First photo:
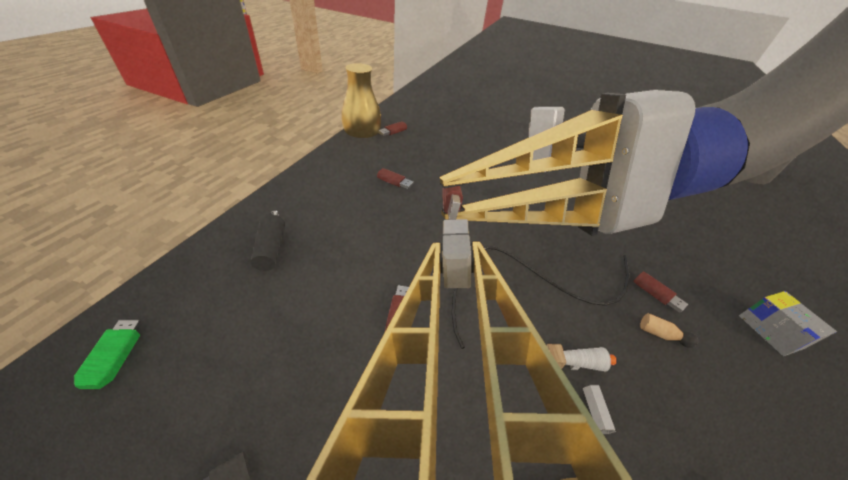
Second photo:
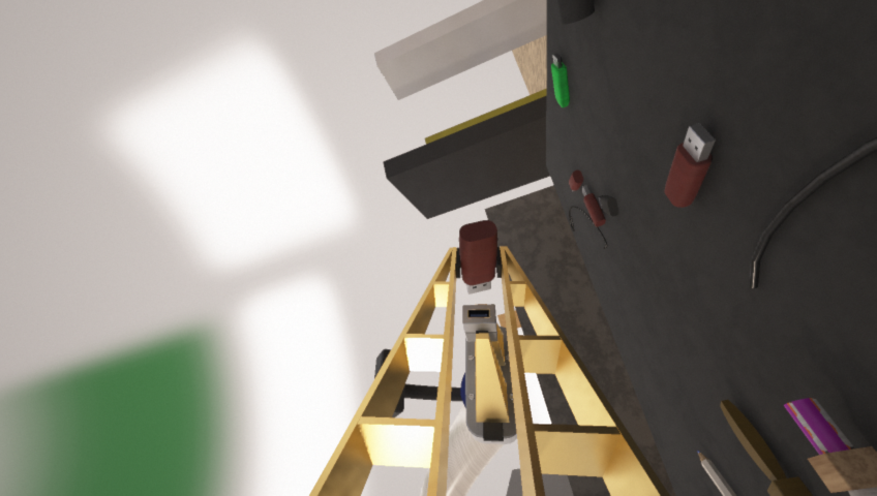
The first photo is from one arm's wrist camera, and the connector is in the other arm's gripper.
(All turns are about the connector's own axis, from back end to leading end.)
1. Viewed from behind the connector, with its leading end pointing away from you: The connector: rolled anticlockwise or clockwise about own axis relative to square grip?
anticlockwise
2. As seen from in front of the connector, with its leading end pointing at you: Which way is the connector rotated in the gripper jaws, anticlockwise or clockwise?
clockwise
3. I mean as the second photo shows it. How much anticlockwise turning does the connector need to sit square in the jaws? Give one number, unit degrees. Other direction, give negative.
-15
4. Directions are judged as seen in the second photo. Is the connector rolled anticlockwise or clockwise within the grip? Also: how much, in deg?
anticlockwise, 15°
